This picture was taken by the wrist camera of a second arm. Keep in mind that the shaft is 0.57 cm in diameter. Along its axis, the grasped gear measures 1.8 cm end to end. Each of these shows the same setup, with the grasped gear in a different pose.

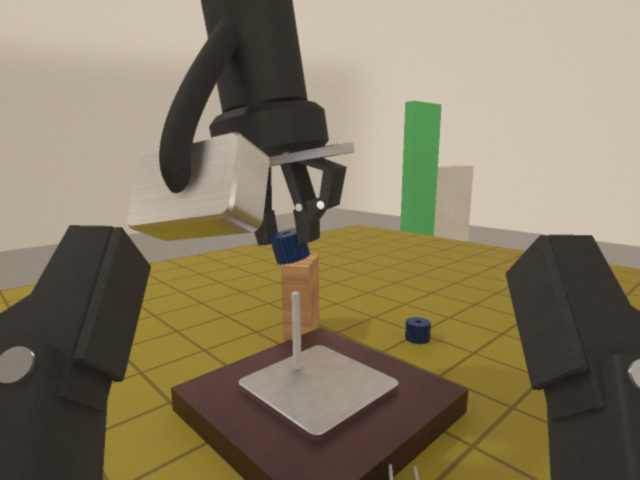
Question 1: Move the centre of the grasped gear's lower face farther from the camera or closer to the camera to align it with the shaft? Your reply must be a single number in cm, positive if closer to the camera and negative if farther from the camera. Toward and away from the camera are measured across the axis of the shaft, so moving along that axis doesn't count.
-0.1

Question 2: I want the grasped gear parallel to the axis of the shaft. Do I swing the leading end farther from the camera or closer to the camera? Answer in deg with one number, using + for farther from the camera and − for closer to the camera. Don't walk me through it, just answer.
-2
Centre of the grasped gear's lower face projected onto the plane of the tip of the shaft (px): [294, 293]

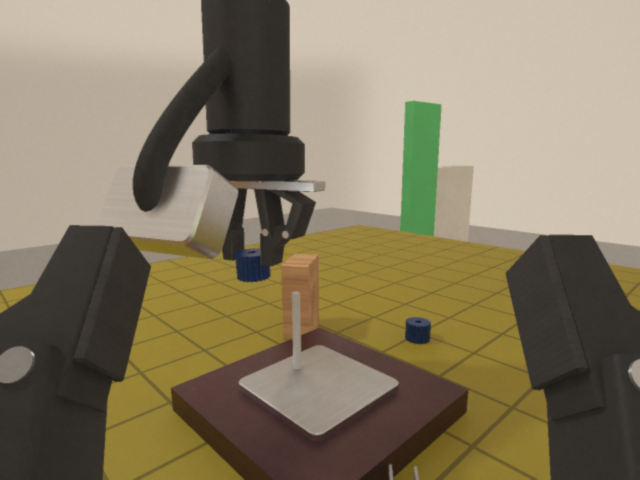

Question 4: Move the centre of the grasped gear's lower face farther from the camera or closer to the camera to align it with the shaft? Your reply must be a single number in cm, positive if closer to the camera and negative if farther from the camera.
1.2

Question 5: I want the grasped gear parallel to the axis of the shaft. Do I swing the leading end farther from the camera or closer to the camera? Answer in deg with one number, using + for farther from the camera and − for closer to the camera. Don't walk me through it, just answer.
-2
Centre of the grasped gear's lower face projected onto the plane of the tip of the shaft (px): [254, 288]

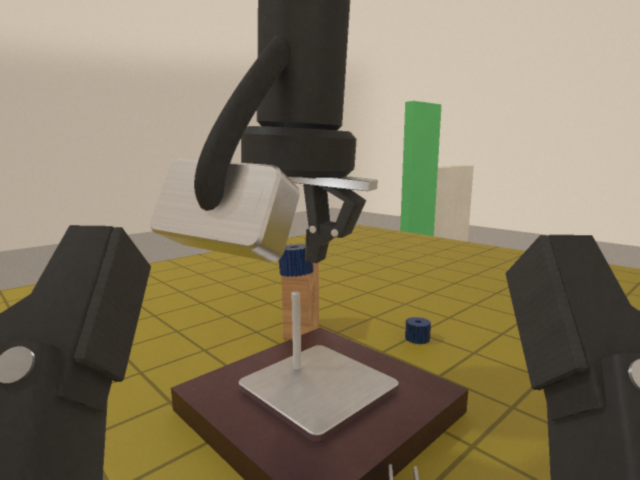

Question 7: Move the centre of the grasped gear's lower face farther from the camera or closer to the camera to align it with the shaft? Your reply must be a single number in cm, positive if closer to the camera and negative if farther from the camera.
0.3

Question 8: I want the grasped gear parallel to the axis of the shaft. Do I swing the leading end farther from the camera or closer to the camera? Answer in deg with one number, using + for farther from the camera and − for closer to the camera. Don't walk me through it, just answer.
3
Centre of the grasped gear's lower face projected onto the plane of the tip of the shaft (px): [297, 291]

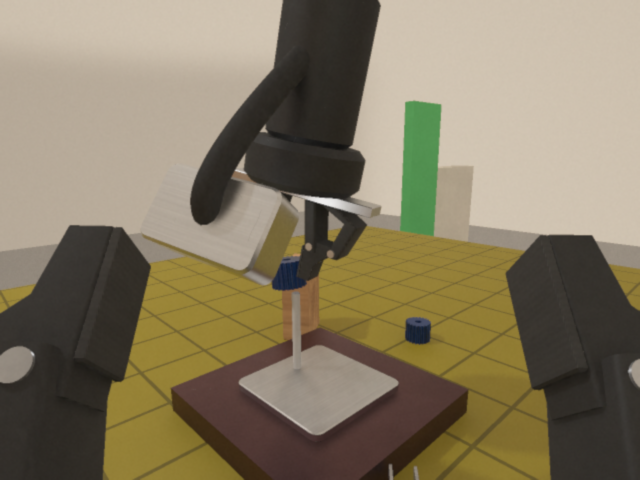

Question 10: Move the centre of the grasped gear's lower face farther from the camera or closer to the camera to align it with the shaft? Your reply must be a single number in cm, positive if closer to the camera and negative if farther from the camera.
-0.5

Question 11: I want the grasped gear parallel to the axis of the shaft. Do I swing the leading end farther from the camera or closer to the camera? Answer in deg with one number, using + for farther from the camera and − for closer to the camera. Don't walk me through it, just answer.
3
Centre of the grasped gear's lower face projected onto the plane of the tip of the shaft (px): [289, 295]

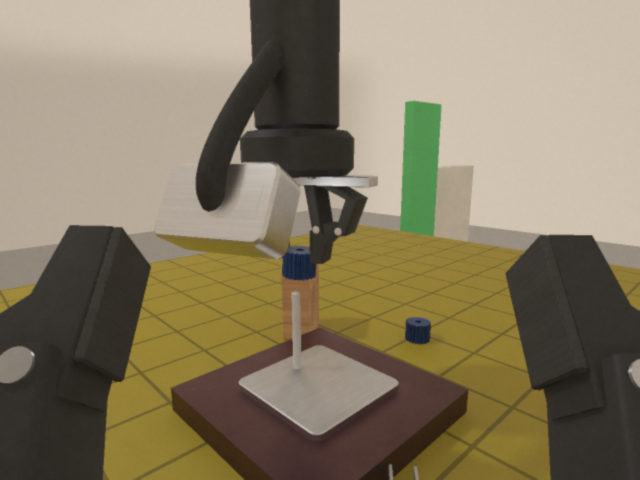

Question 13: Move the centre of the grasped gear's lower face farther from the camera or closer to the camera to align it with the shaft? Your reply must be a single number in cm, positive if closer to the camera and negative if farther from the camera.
0.4

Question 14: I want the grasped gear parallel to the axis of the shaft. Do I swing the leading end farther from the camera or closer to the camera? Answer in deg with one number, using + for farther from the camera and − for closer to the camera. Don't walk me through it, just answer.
-2
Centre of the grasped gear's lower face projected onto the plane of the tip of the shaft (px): [299, 290]

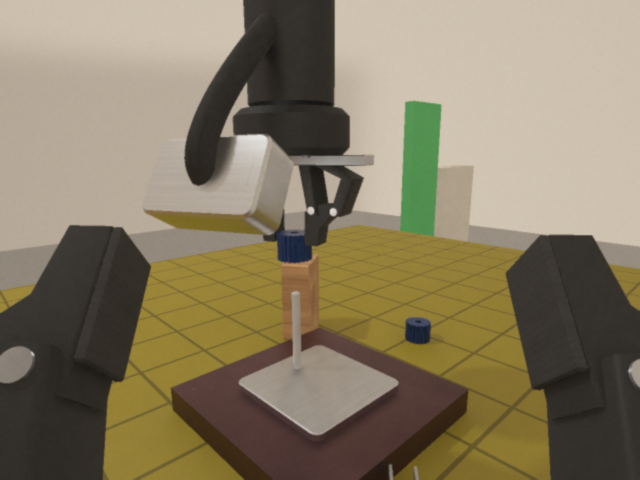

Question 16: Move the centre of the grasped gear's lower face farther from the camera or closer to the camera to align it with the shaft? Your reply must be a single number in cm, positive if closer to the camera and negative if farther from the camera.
0.0

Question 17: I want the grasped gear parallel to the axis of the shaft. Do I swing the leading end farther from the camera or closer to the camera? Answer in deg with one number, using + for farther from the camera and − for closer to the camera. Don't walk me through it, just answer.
0
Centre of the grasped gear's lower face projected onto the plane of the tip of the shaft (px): [295, 292]
